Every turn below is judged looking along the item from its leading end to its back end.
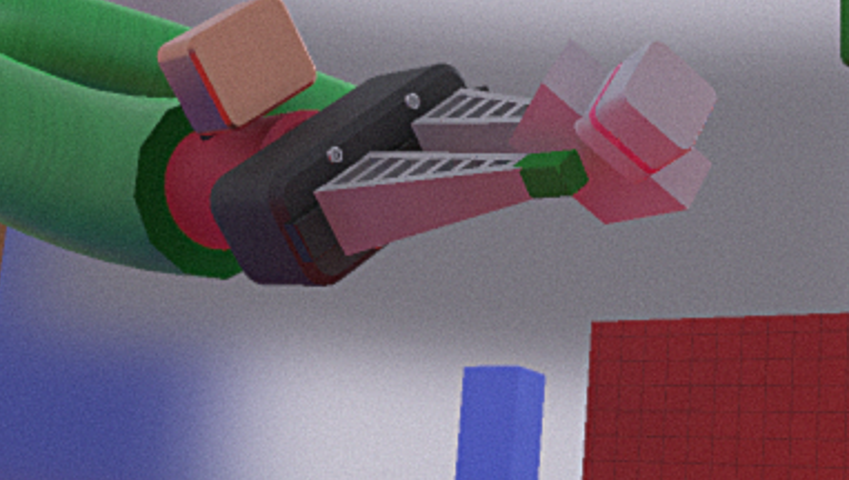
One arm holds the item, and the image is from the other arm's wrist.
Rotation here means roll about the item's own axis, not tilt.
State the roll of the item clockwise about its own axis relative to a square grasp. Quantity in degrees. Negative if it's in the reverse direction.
-16
